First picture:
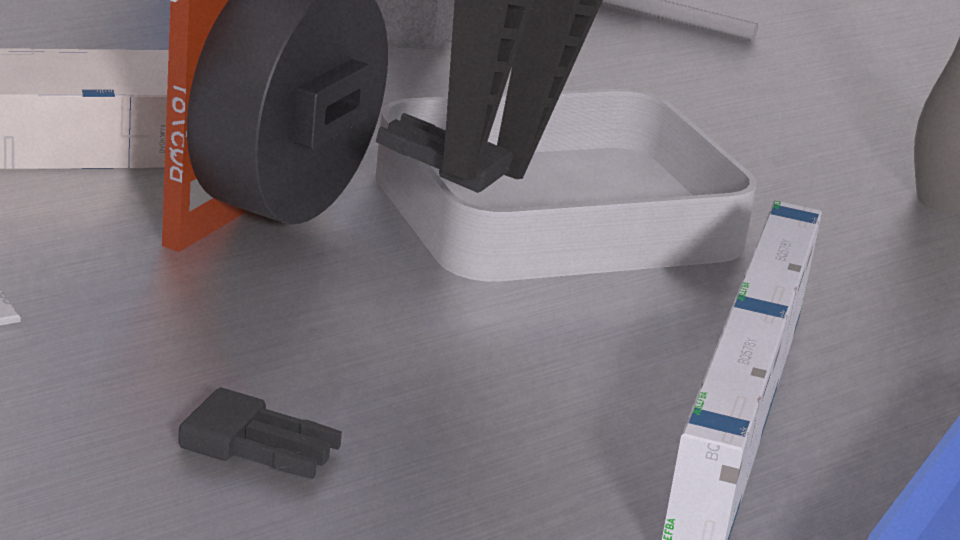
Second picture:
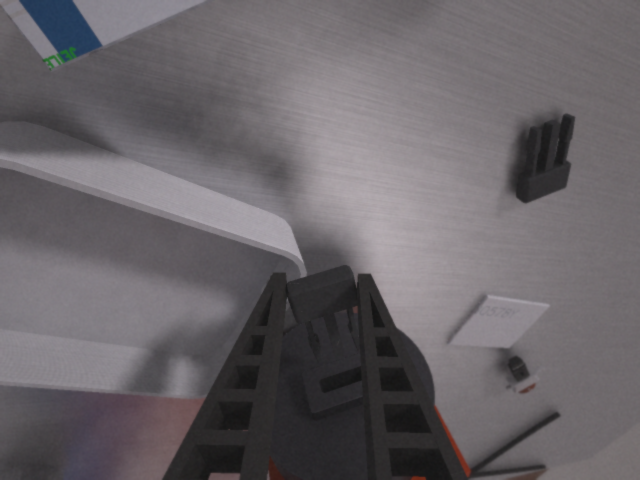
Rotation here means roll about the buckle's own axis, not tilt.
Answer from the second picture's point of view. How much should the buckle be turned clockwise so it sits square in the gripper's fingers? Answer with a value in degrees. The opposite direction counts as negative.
13

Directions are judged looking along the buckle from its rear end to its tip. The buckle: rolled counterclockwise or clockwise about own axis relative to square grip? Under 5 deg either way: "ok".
counterclockwise

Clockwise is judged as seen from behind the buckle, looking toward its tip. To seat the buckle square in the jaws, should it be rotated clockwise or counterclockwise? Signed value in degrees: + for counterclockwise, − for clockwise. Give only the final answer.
-13

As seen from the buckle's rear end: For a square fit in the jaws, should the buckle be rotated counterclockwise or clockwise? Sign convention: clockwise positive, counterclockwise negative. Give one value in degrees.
13
